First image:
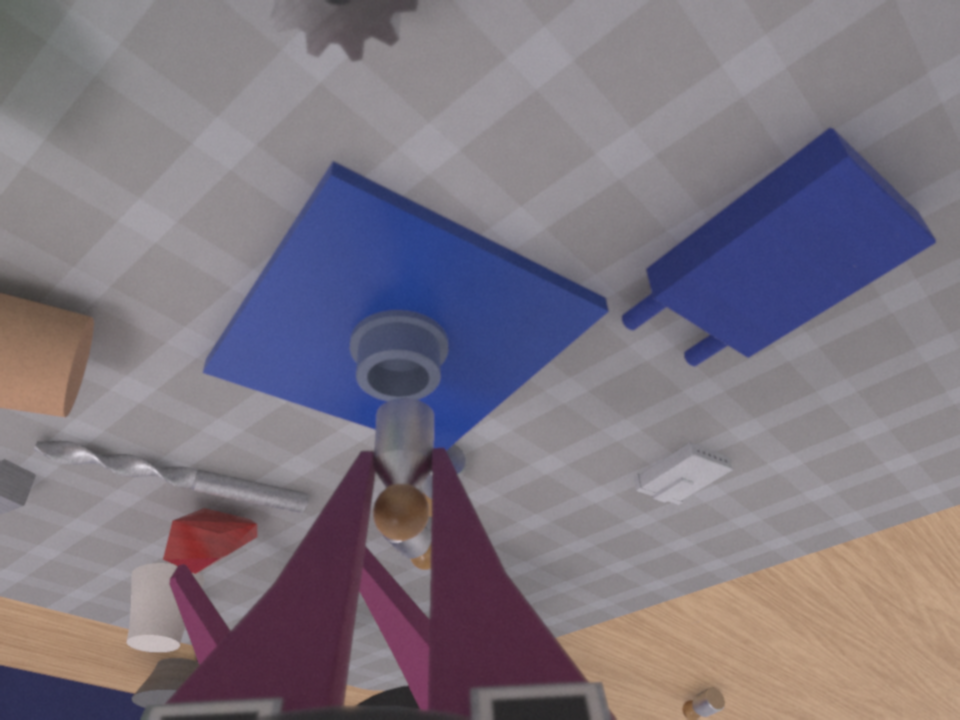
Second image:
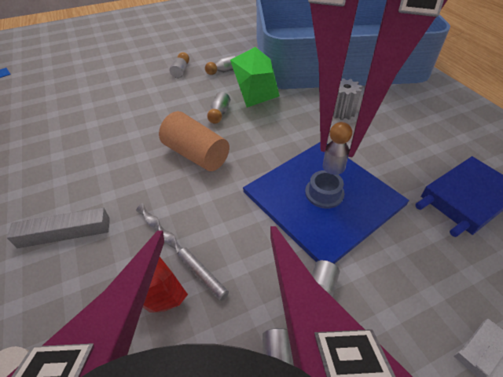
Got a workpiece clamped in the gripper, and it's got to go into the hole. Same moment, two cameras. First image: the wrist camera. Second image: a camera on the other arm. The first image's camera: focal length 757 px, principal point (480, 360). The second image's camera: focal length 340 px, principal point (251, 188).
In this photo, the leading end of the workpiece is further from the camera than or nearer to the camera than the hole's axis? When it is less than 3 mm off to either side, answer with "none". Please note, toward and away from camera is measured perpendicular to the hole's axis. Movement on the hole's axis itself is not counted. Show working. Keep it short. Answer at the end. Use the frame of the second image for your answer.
The second image: leading end at (333, 167), hole at (327, 181)
The first image: leading end at (405, 413), hole at (398, 378)
Let g be the gap along the axis, d the offset away from the second image's camera, and s the offset to the right in the second image
s ≈ 2.0 mm
In the second image it looks 8.8 mm out along the axis: 0.7 g + 0.72 d = 8.8
In the first image it looks 8.0 mm out along the axis: 0.79 g - 0.61 d - 0.06 s = 8.0
Solving: g = 11.3 mm, d = 1.3 mm
Final answer: none
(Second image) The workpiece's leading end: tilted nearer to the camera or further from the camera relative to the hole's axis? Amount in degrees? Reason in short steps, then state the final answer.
If it were straight, the workpiece would be seen about 47° from end-on
It's seen about 47° from end-on
Its back end leans 47 - 47 = 0°
Final answer: 0°
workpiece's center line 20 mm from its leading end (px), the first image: (402, 491)
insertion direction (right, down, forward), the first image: [-0.04, -0.77, 0.63]
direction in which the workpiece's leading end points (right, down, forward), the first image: [-0.03, -0.76, 0.64]
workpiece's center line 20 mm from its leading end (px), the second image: (339, 140)
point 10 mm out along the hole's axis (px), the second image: (329, 169)
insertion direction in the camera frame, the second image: [0.02, 0.67, 0.75]
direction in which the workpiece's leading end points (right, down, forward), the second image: [0.03, 0.68, 0.73]
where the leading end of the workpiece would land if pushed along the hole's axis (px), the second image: (330, 180)
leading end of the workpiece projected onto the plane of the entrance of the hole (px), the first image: (406, 374)
